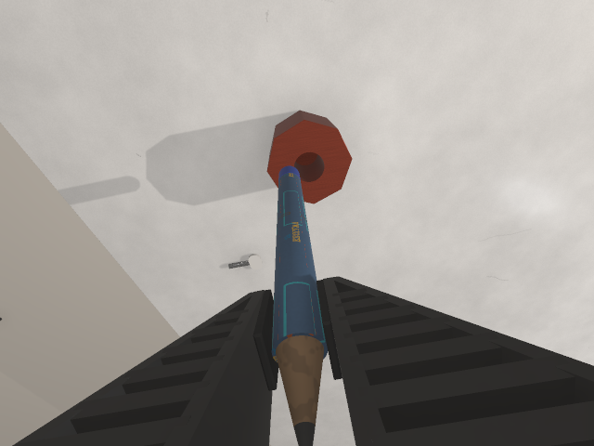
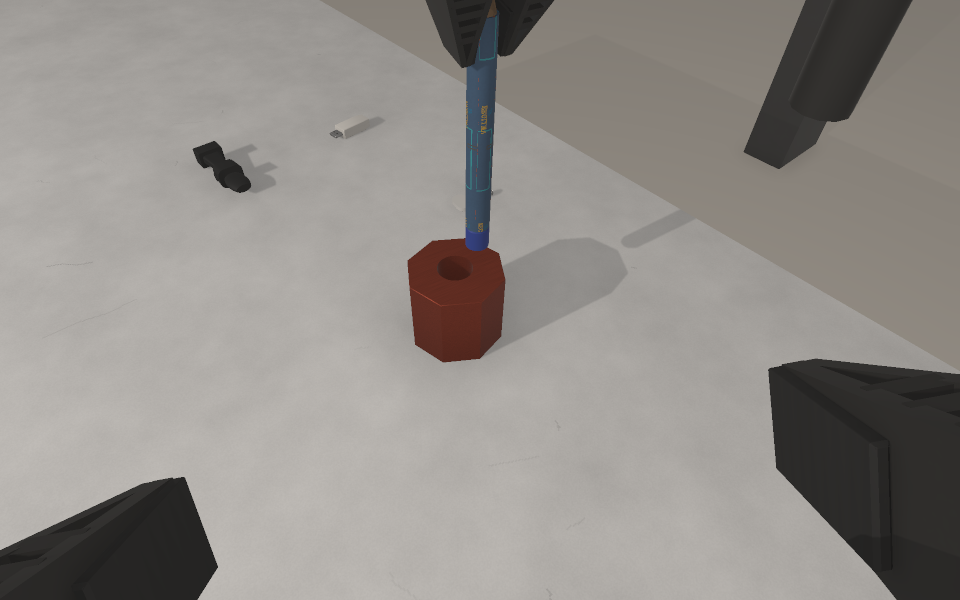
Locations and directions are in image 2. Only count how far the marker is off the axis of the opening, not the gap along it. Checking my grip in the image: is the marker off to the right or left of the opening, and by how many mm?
Right, 11 mm

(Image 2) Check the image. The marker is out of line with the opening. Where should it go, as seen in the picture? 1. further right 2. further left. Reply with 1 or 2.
2

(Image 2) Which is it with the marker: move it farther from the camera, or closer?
Move it closer to the camera, 6 mm.

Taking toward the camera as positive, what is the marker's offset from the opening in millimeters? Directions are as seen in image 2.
-6 mm
